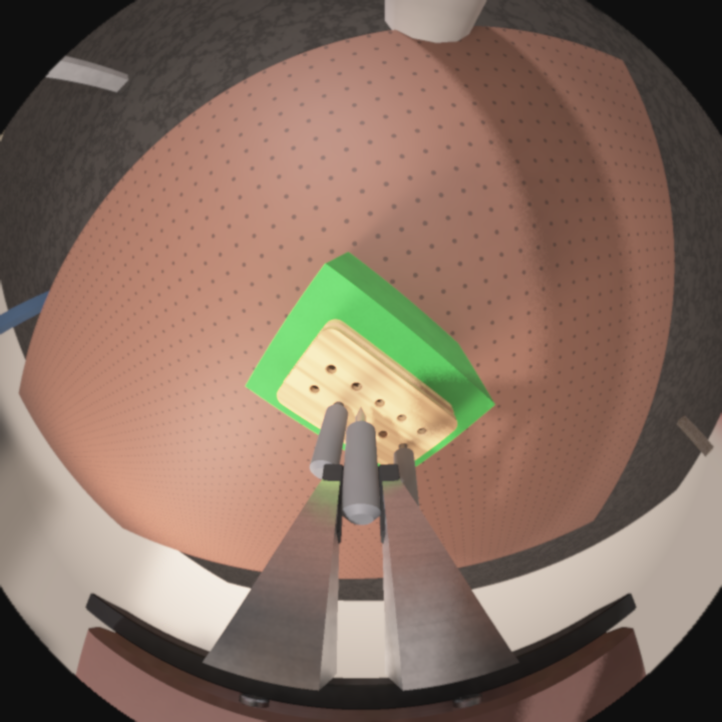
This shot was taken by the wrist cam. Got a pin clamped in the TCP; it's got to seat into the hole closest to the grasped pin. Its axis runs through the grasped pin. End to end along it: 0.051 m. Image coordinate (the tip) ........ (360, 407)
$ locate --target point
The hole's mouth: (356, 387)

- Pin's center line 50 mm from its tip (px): (360, 518)
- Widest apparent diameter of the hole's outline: 10 px
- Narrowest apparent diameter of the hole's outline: 9 px
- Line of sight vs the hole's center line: 33°
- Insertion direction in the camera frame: [0.07, -0.45, 0.89]
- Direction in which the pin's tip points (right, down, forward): [0.00, -0.46, 0.89]

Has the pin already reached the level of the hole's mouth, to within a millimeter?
No
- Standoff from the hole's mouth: 14.5 mm
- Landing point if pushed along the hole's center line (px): (363, 388)

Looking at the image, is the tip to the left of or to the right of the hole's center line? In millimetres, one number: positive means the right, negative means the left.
3.0

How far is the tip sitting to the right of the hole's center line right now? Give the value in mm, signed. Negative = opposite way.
3.0

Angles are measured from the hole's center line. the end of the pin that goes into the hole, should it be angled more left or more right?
right

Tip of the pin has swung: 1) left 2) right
1

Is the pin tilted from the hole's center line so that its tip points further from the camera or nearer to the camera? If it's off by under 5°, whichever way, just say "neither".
neither
